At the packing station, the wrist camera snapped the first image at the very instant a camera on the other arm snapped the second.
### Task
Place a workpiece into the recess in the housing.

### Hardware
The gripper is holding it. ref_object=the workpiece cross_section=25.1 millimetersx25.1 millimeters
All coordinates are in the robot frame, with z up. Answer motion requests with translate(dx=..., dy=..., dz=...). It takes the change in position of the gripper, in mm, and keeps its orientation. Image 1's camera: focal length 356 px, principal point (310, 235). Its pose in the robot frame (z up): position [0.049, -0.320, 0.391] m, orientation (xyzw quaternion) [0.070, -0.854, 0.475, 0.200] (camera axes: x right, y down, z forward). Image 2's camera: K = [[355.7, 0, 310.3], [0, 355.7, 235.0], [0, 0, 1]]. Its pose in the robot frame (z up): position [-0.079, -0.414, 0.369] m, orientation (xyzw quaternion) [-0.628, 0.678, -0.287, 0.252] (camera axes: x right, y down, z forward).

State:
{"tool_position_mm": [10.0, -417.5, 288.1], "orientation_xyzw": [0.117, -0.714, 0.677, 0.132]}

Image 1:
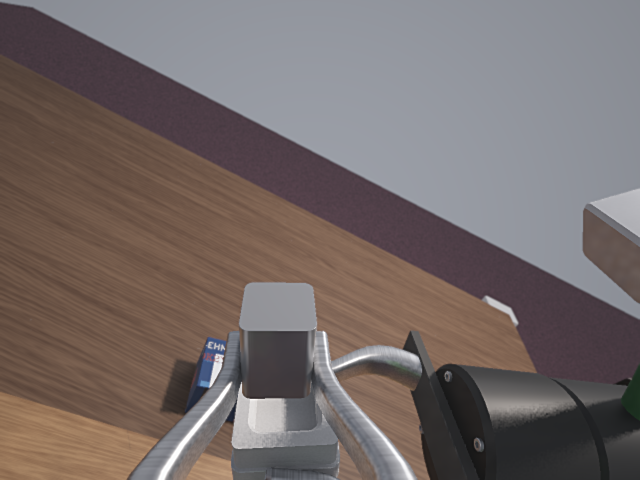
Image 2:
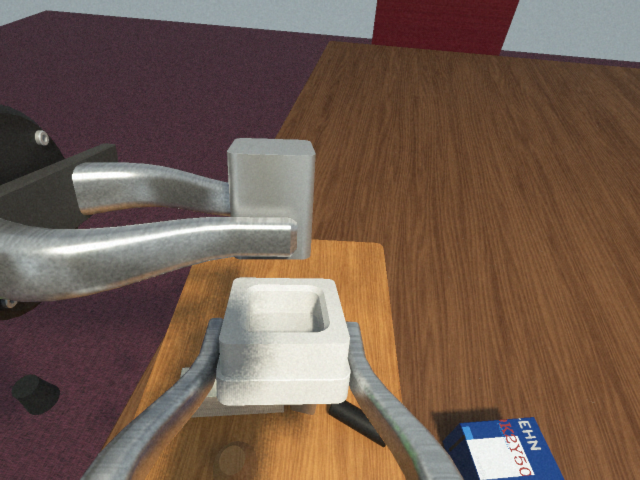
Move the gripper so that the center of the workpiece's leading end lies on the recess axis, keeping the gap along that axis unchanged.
translate(dx=-3.0, dy=-5.0, dz=0.8)

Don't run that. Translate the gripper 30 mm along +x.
translate(dx=30.0, dy=0.0, dz=0.0)
